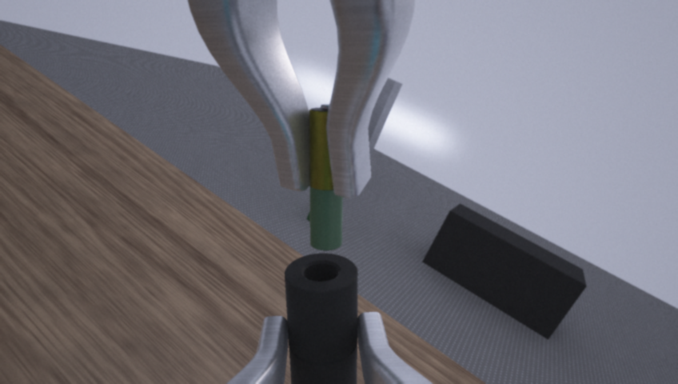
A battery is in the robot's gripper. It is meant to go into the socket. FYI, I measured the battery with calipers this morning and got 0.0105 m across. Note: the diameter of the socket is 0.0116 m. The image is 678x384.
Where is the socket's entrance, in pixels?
(321, 270)
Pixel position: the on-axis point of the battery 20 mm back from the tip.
(326, 186)
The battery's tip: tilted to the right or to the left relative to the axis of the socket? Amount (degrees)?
1.4° left
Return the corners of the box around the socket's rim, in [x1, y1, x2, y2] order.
[303, 261, 338, 280]
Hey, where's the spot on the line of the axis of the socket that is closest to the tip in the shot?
(320, 249)
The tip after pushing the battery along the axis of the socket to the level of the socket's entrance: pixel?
(326, 264)
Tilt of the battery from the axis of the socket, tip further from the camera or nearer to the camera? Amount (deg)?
1.9° nearer
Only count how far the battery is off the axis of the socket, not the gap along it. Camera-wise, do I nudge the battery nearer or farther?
nearer
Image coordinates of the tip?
(326, 244)
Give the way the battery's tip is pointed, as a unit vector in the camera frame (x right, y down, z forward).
[-0.01, 0.95, 0.31]
